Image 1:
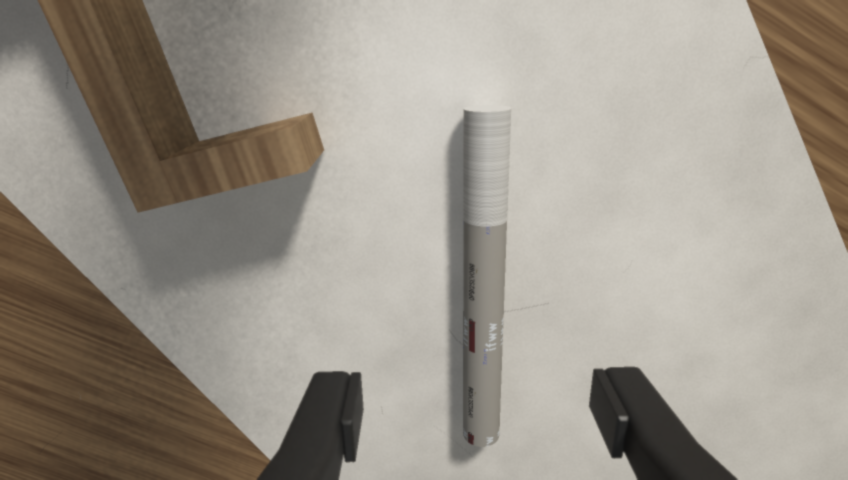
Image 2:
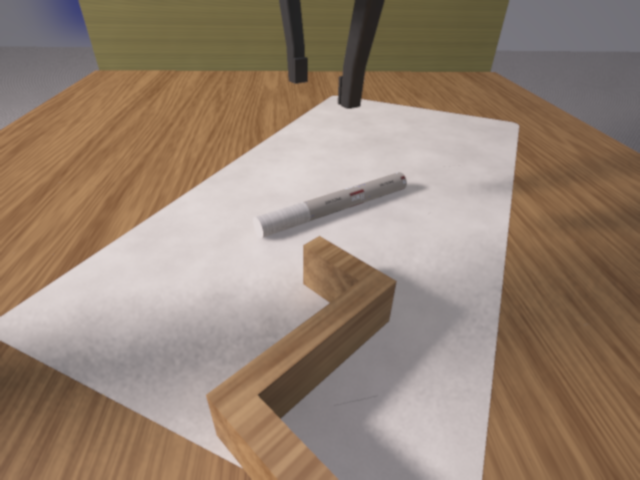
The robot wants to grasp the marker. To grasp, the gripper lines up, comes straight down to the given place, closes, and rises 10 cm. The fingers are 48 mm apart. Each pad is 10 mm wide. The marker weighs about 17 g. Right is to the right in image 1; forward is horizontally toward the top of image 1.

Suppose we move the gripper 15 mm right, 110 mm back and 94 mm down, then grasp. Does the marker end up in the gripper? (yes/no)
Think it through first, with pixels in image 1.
Open fingertips: (427, 458) and (533, 456)
Their height above the table: 6 mm
Way in: clear.
Between the pads: nothing. They close 11 mm to the side of it.
Answer: no

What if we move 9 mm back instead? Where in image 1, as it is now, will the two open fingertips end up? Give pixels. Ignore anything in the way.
(364, 425) and (585, 422)

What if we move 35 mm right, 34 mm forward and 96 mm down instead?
(484, 140) and (619, 138)

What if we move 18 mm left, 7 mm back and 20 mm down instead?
(298, 361) and (489, 358)

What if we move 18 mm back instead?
(366, 456) and (580, 453)

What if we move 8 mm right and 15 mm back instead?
(400, 447) and (617, 444)

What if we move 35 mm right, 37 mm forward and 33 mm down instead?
(513, 177) and (710, 174)

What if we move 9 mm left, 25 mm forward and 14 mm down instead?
(322, 254) and (541, 250)
